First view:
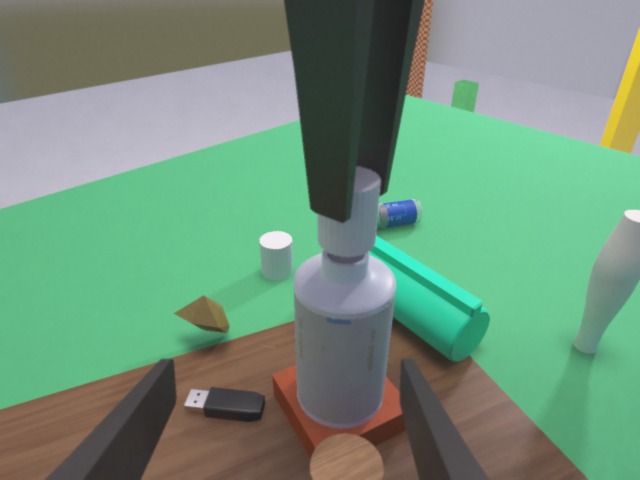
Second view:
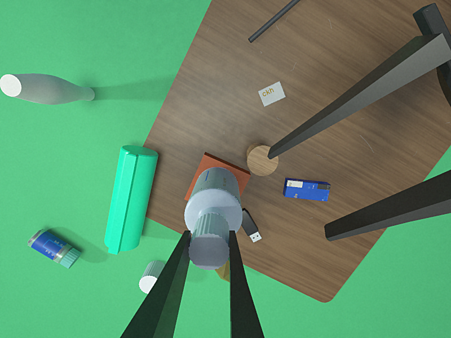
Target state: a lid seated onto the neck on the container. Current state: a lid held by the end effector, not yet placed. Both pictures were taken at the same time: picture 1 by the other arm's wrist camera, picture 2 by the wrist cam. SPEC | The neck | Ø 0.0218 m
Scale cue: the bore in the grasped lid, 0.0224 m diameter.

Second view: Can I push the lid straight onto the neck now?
Yes. It's lined up and straight, so guide it straight on.
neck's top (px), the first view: [345, 252]
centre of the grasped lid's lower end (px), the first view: [346, 240]
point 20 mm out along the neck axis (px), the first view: [347, 214]
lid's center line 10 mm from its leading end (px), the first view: [347, 221]
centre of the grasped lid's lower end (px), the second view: [211, 229]
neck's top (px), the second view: [212, 225]
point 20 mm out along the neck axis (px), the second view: [210, 238]
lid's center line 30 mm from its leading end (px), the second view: [209, 251]
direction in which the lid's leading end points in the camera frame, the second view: [0.00, -0.24, 0.97]
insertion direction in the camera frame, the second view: [0.00, -0.24, 0.97]
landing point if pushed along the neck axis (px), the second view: [212, 224]
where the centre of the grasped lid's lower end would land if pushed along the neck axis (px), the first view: [346, 252]
